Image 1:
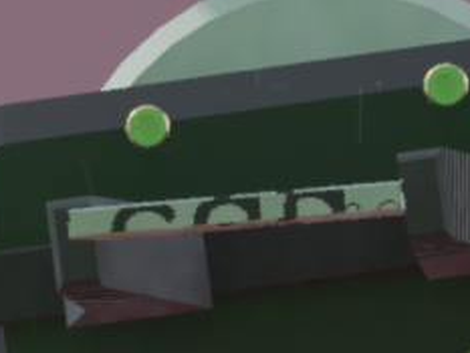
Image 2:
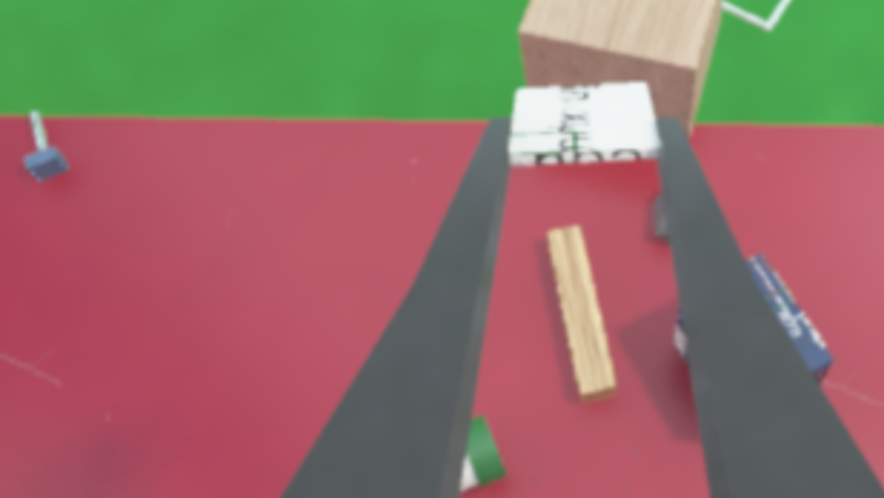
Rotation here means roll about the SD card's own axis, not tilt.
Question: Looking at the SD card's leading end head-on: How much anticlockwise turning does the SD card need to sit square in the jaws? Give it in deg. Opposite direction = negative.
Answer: +3

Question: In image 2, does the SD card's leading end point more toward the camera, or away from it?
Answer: Away

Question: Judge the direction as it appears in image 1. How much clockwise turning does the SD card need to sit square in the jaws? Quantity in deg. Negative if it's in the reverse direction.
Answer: -3

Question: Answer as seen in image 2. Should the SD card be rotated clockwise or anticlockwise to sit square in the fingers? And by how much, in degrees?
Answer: 3 deg clockwise

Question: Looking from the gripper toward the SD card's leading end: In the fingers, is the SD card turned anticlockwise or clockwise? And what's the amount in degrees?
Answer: 3 deg anticlockwise
